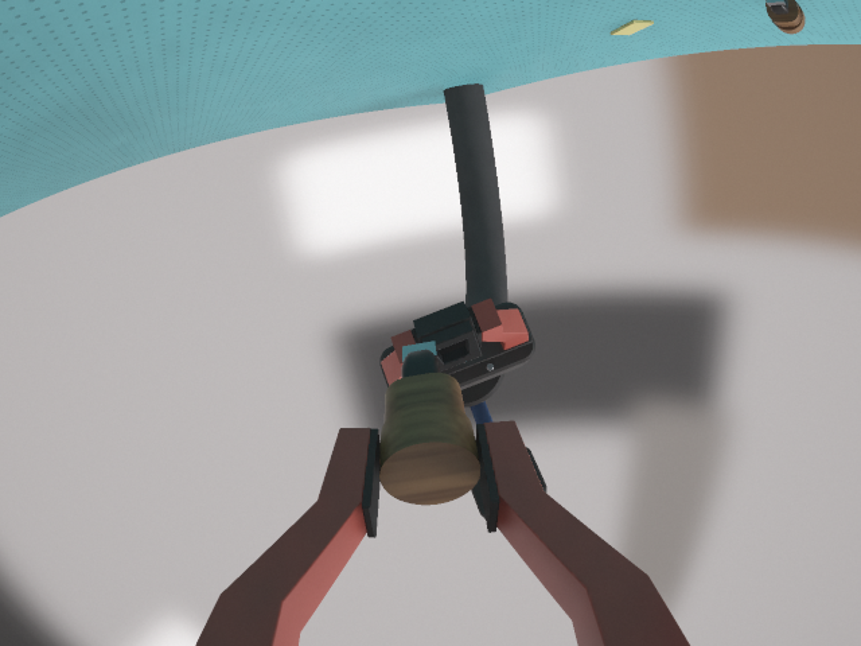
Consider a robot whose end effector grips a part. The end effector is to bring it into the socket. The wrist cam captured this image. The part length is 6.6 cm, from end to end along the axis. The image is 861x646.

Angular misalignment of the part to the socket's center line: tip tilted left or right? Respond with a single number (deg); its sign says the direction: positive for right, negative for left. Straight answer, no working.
+5

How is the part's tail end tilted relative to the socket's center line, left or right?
Left

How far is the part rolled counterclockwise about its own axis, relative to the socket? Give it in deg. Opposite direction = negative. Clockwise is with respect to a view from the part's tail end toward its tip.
-10

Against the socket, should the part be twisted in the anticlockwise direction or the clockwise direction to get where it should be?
anticlockwise

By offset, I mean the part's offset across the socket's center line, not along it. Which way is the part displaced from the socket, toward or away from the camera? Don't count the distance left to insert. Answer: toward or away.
toward

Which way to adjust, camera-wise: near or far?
Far.

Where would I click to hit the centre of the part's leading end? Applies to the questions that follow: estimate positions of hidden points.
(419, 349)

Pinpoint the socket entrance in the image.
(453, 352)

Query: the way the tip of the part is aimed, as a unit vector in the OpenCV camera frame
[-0.05, -0.50, 0.86]

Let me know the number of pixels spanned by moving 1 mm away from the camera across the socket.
1.9

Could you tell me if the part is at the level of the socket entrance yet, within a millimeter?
No

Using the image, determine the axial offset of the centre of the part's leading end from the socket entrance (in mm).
4.6 mm

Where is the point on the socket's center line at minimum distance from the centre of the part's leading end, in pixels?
(456, 358)

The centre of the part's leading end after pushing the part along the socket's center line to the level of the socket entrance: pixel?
(418, 343)
